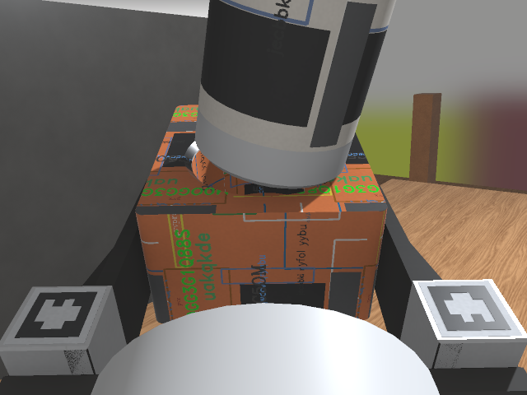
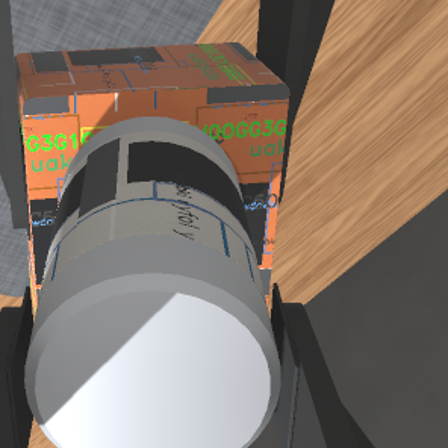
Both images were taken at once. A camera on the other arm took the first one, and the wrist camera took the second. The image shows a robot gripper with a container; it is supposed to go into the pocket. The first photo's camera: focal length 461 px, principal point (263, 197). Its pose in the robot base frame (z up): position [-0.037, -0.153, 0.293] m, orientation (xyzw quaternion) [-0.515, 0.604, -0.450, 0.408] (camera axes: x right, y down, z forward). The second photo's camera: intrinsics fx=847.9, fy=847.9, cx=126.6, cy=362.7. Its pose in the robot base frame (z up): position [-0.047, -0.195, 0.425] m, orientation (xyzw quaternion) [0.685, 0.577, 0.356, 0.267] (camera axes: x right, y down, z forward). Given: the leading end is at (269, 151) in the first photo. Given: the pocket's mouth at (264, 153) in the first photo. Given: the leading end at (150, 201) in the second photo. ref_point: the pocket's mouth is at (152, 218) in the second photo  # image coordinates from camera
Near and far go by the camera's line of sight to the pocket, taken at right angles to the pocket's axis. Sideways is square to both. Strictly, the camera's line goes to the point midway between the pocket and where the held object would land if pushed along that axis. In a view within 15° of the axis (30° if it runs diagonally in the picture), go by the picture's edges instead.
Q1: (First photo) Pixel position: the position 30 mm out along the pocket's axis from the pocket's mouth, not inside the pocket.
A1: (263, 54)
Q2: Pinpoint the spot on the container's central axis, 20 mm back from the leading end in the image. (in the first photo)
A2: (283, 85)
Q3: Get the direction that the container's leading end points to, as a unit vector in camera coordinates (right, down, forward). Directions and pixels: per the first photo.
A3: [-0.18, 0.83, 0.53]
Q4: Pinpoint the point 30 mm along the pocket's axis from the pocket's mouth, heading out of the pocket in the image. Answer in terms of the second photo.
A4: (178, 275)
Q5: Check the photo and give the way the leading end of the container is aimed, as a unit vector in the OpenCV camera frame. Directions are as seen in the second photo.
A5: [0.02, -0.57, 0.82]
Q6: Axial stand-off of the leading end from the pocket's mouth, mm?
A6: 3.8 mm
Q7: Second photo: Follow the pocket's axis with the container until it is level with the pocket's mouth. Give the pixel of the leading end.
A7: (147, 195)
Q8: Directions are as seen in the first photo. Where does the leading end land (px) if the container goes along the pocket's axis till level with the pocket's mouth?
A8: (269, 163)
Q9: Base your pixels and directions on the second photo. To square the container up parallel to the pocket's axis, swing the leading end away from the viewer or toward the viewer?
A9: toward
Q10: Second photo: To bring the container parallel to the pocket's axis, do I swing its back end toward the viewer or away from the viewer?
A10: away
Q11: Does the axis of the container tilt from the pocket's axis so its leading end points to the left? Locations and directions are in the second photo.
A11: no
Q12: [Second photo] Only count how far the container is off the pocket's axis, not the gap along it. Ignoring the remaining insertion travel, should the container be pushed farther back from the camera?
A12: Yes.
